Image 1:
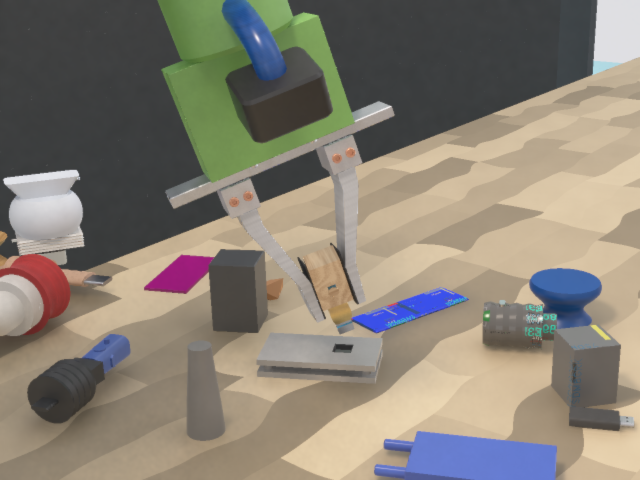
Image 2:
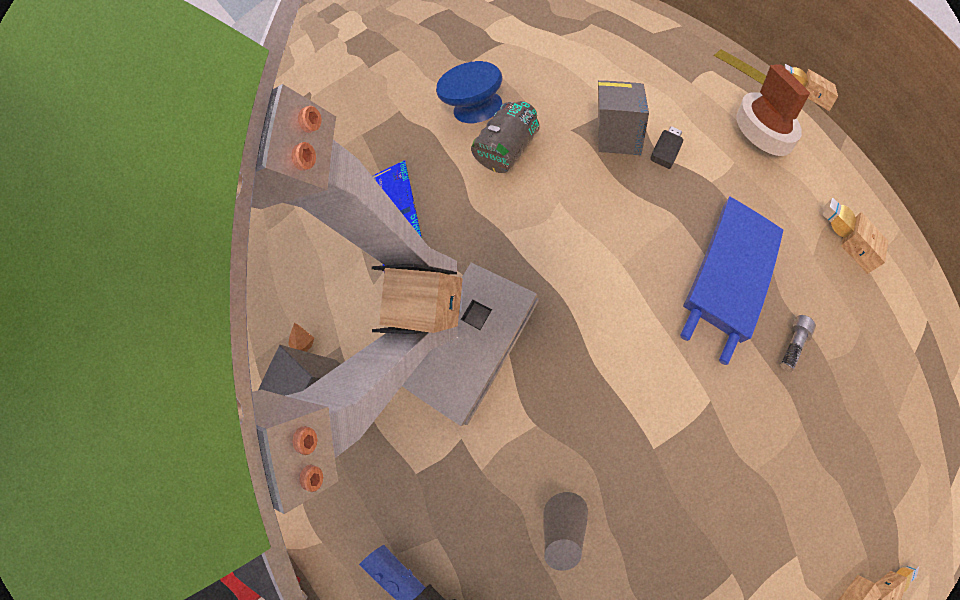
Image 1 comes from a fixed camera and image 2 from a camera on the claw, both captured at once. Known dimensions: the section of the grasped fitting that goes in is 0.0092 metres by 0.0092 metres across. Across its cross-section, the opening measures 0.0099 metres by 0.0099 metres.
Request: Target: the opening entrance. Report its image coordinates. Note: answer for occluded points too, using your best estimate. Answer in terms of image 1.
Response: (342, 348)

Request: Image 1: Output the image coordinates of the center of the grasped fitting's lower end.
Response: (345, 328)

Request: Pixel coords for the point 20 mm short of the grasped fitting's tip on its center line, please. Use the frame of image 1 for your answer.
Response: (335, 300)

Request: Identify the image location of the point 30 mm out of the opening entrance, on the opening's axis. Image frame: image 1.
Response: (341, 300)

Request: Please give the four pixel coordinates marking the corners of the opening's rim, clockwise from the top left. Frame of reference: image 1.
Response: (335, 344), (352, 345), (350, 352), (332, 351)

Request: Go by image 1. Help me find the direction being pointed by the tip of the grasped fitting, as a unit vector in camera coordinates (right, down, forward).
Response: [0.29, 0.84, 0.45]

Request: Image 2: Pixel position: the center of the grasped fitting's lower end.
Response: (452, 299)

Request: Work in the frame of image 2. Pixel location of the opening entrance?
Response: (476, 314)

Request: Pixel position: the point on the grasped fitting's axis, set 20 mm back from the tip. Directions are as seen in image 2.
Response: (438, 299)

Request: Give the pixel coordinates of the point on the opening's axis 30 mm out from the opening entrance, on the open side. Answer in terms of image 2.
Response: (455, 294)

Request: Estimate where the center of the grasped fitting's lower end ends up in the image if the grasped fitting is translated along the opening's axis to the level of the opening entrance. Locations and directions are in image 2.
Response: (457, 304)

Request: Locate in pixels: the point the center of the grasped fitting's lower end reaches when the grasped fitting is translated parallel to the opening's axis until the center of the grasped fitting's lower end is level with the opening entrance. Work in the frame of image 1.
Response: (345, 340)

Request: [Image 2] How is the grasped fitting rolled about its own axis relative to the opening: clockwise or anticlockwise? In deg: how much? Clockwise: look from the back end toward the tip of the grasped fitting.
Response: 21 deg anticlockwise

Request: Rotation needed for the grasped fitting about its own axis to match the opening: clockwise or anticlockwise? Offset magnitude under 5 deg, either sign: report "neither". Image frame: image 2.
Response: clockwise

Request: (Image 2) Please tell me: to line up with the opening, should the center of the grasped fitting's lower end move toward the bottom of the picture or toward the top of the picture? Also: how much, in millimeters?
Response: 5.3 mm down

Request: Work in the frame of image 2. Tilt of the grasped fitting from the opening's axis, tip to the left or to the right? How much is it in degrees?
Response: 2 deg left

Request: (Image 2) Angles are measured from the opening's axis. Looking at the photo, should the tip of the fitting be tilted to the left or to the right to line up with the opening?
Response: To the right.

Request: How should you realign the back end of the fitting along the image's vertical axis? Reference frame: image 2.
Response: Tilt it up

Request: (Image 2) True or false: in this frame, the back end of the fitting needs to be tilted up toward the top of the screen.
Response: True

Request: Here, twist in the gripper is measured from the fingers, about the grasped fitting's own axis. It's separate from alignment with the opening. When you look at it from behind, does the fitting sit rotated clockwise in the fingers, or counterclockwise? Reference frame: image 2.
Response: clockwise

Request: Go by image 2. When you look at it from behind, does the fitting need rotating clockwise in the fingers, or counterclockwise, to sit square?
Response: counterclockwise

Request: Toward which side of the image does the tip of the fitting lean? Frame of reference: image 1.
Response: Right

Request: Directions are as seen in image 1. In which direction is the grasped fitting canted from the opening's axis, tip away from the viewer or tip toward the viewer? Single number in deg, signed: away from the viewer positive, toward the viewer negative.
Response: 9

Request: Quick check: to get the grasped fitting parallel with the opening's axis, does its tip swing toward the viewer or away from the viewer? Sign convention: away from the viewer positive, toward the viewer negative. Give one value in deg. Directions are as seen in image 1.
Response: -9
